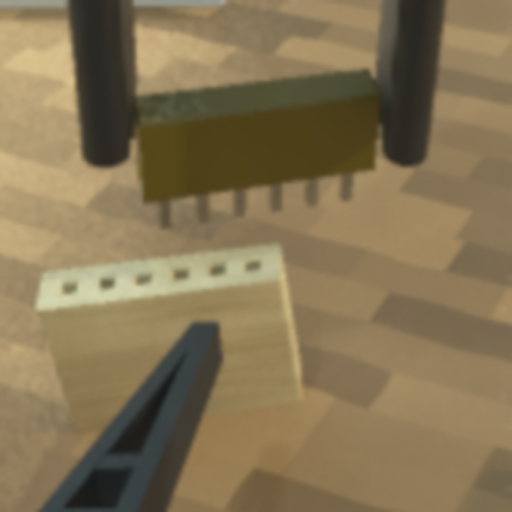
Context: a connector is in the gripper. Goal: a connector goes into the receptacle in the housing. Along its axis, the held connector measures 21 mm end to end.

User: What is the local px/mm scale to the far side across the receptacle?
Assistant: 4.5
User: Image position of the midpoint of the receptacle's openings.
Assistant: (161, 275)
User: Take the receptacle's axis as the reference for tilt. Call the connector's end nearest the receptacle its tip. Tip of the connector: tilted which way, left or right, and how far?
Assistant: 7° to the left
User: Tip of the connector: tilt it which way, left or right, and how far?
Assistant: 7° to the right
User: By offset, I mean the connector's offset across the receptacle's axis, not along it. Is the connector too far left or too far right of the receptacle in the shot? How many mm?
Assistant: Right, 15 mm
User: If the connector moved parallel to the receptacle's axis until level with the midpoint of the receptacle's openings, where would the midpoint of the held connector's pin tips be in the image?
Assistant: (264, 251)
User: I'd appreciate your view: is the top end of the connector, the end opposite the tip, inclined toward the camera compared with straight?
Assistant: Yes
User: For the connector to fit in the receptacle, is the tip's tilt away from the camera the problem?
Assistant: Yes
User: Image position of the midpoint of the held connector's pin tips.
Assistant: (257, 210)
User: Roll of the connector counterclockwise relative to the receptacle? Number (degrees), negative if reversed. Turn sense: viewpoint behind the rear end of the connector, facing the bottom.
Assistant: +12
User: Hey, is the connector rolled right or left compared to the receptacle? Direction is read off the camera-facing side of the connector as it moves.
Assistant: right
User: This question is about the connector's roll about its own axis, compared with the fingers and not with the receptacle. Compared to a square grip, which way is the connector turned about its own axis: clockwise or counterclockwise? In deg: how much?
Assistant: counterclockwise, 12°
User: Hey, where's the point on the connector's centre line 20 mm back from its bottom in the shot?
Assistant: (259, 102)
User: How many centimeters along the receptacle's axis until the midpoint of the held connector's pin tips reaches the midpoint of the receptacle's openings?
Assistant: 0.8 cm
